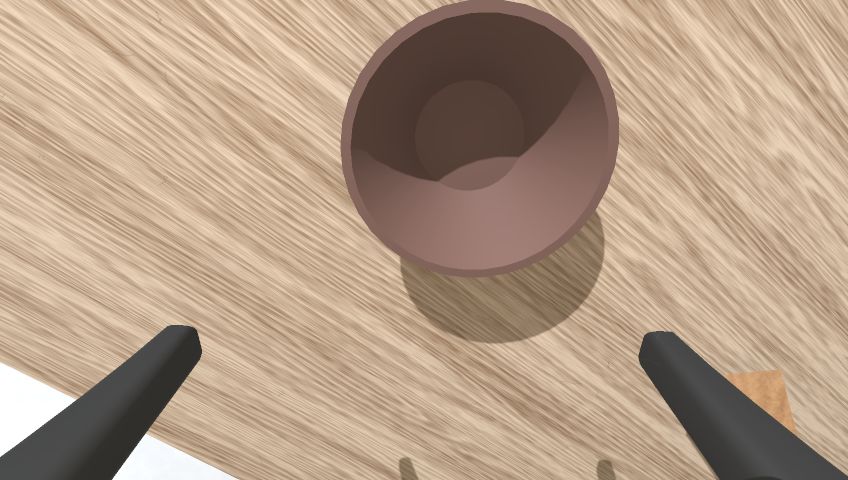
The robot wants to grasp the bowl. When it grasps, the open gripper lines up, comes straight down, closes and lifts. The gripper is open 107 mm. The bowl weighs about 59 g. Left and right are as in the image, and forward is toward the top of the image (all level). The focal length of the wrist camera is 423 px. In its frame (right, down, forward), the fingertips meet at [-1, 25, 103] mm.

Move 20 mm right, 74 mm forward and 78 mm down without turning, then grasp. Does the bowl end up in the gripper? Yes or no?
No

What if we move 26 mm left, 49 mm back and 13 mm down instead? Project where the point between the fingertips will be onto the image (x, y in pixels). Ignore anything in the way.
[340, 443]

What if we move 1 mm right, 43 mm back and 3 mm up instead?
[424, 478]
